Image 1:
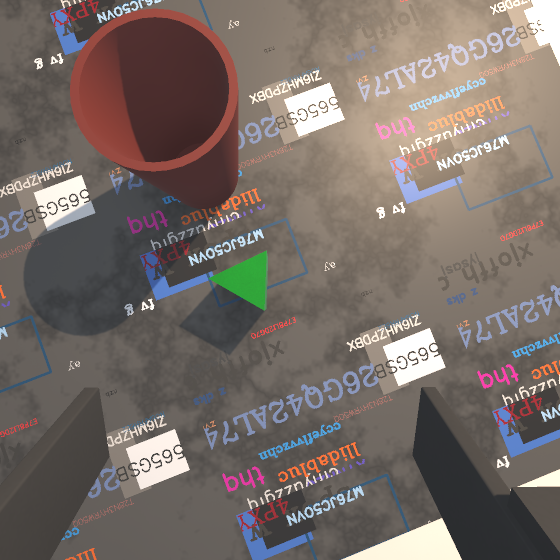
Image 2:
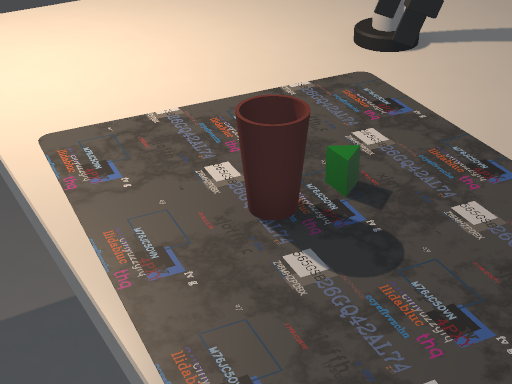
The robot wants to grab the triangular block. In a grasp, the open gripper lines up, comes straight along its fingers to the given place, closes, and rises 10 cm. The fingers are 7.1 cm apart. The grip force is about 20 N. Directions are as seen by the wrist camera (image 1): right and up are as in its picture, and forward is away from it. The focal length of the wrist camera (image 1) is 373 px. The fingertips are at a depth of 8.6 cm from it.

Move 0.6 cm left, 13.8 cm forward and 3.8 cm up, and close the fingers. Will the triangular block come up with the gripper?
Yes

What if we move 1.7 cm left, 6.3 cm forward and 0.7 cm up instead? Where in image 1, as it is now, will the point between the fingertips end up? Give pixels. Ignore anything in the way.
(227, 344)

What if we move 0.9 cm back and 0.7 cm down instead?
(259, 472)

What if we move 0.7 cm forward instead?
(262, 410)

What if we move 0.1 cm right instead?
(267, 420)

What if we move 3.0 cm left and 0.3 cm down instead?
(131, 434)

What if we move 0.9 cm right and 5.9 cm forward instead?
(293, 363)

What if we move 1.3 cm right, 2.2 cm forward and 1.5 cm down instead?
(311, 444)
